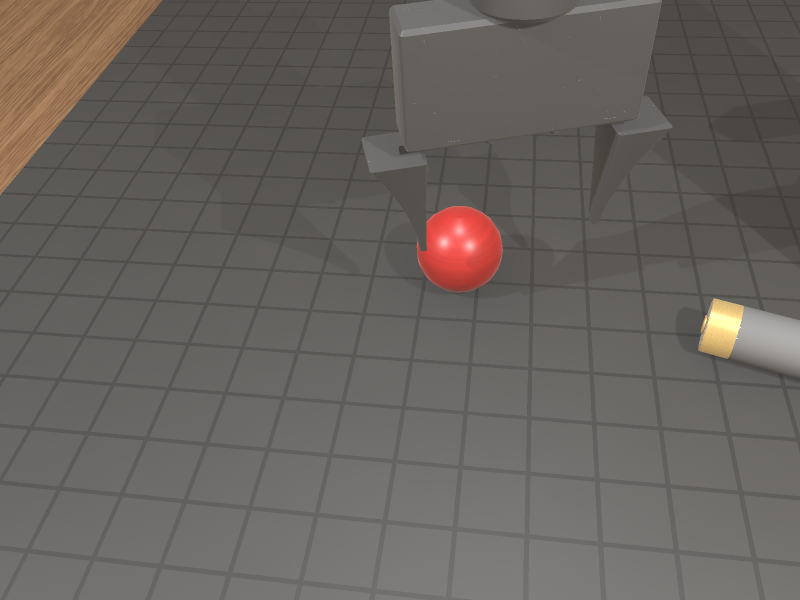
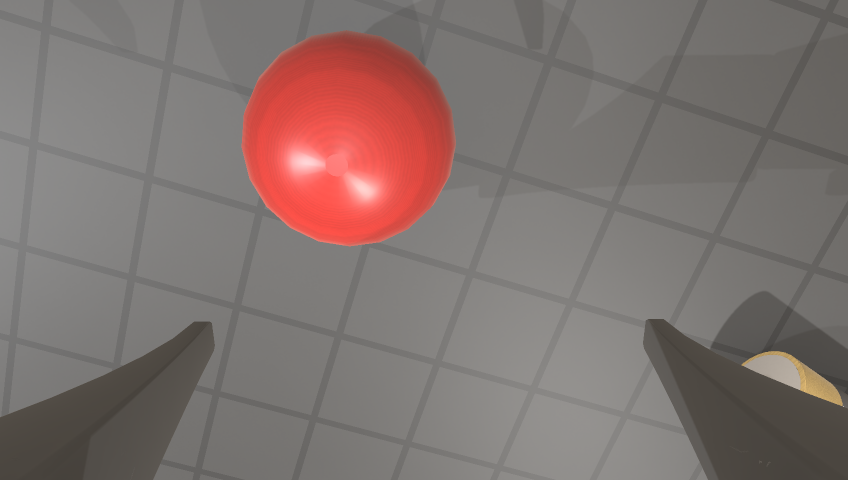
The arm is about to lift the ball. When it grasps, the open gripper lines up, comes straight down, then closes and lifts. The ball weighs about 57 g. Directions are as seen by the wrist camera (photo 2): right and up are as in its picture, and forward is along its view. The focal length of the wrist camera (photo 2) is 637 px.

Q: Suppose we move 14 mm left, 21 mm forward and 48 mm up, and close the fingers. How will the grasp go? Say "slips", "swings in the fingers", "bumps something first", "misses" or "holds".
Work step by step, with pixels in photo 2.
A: Open fingertips: (186, 143) and (564, 140)
Their height above the table: 32 mm
Way in: clear.
The fingers overlap it by 24 mm from their tips.
Width at the pads: 55 mm
Once gripped, the pads press on it about 10° from head-on.
Weight: about 57 g
Center of mass: (350, 140), 1 mm horizontally from the middle of where it's gripped
The pads can hold that.
Answer: holds

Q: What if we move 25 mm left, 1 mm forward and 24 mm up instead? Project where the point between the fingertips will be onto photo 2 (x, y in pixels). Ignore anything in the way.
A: (323, 229)

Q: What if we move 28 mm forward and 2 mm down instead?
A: (427, 323)
